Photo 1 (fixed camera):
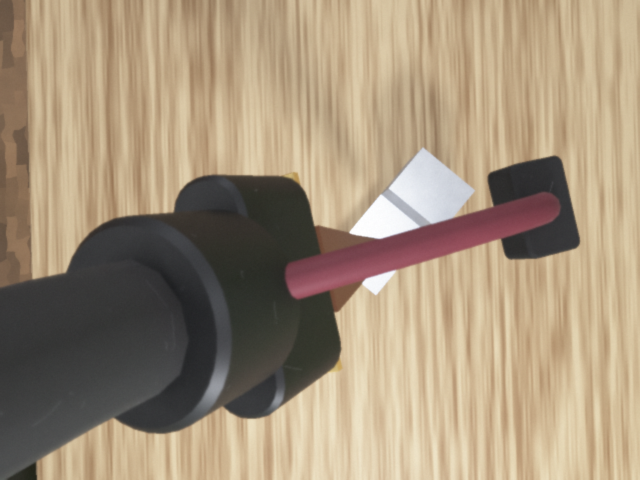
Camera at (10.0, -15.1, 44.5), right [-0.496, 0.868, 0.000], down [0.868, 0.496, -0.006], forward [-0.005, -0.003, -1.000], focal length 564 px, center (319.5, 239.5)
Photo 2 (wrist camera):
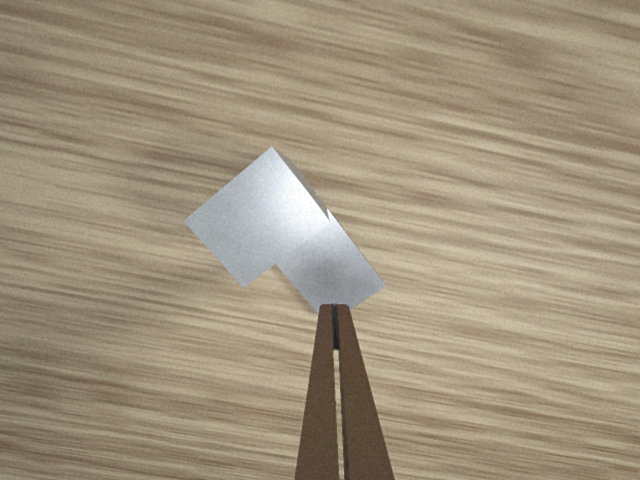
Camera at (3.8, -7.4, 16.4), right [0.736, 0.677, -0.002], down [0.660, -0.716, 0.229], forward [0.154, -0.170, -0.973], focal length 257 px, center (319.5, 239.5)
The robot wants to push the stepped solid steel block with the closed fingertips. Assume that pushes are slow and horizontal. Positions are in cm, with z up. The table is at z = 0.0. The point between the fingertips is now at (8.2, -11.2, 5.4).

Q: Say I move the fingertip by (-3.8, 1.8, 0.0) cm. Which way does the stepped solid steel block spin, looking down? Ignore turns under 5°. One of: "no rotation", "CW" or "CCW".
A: CCW

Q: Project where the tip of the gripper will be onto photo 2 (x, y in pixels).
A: (300, 225)

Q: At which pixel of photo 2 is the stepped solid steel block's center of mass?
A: (288, 228)

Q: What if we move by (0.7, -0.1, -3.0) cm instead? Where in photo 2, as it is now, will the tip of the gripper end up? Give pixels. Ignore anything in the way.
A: (338, 290)

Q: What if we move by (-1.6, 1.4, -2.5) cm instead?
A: (328, 250)
